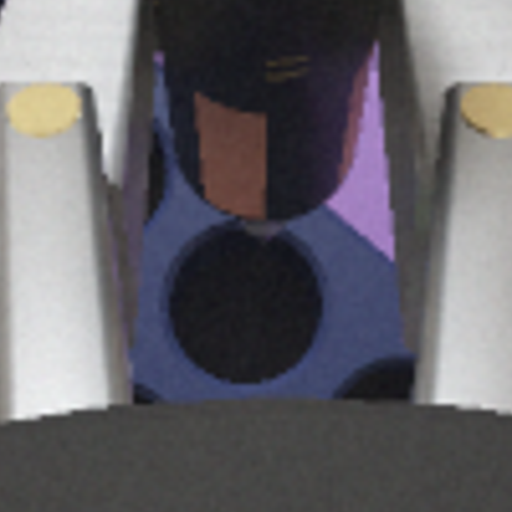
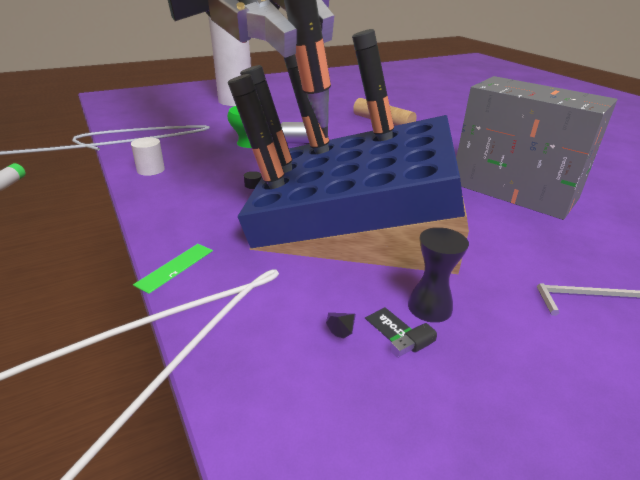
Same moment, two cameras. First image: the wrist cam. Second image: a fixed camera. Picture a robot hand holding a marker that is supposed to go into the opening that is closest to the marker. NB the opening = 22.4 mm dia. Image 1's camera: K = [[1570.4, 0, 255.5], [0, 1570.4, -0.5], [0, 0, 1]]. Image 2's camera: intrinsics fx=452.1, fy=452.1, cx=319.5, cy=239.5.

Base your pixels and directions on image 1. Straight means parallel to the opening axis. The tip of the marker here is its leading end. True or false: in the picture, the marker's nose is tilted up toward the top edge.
False
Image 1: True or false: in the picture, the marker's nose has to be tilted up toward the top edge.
True
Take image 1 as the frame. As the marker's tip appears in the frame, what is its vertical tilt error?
Tip tilted down
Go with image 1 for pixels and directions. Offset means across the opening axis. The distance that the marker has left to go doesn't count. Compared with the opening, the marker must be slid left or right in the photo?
Left
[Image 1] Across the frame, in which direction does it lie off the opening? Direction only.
right
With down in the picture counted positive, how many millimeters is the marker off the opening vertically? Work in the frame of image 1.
-4.9 mm
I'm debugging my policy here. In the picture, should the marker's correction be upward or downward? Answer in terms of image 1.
Downward
